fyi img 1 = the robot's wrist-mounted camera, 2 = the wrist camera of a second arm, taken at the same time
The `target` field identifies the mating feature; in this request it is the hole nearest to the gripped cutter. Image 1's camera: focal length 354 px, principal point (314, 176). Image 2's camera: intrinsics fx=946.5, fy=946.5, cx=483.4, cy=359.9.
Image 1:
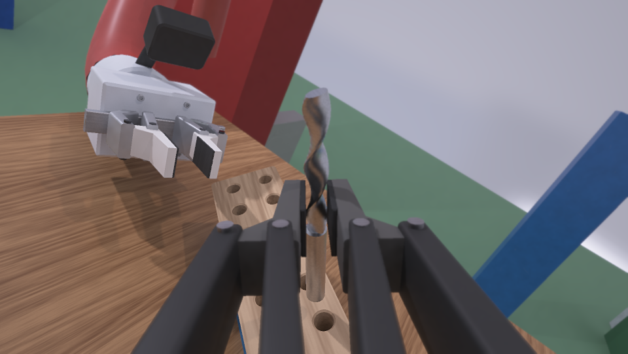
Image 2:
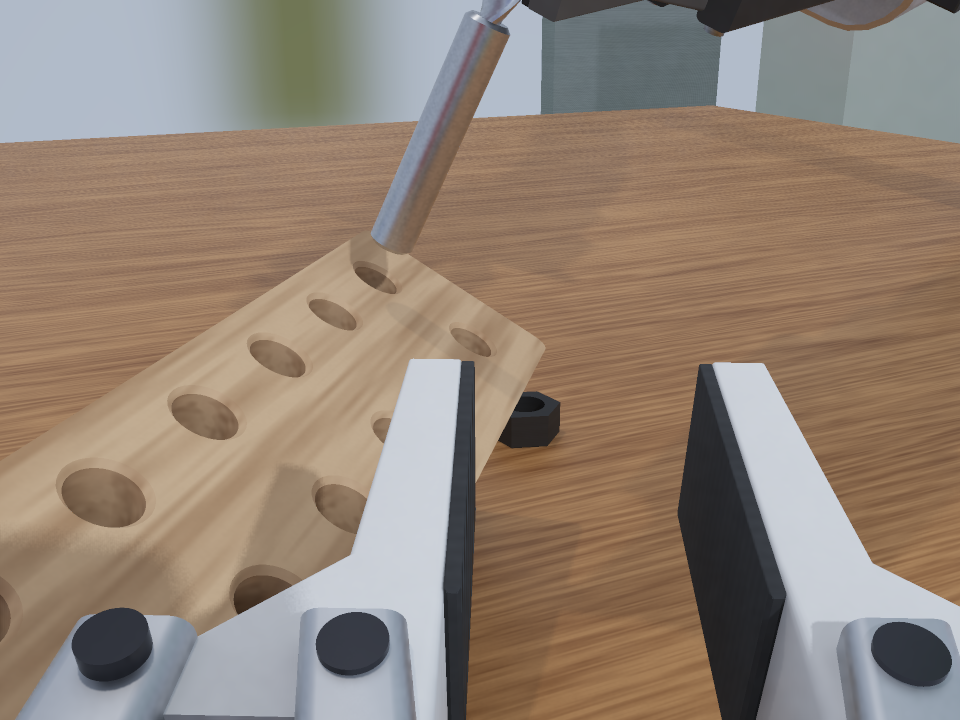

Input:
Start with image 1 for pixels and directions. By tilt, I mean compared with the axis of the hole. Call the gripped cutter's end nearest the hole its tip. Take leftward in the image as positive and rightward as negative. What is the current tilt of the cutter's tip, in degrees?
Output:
5.2°
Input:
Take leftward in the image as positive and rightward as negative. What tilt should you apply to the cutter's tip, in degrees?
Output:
-5.2°
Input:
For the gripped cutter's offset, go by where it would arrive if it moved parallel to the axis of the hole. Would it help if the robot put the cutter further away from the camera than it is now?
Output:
No
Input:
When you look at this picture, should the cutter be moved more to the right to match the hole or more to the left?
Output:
right
